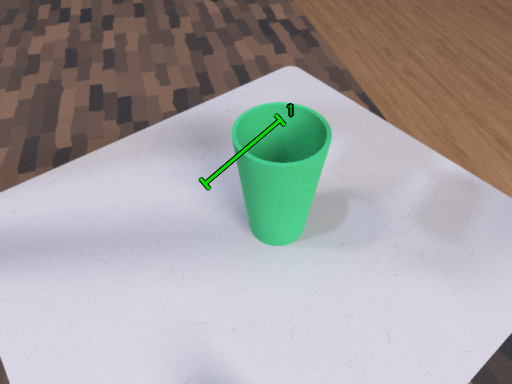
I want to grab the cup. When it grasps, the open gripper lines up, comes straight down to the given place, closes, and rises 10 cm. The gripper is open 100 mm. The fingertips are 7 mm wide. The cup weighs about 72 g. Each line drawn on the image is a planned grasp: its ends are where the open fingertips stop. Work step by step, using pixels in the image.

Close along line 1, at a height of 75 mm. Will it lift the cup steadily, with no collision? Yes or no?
Open fingertips: (204, 183) and (280, 119)
Way in: clear.
The fingers overlap it by 35 mm from their tips.
They meet a corner or a slope.
That's too steep for friction to hold.
Answer: No
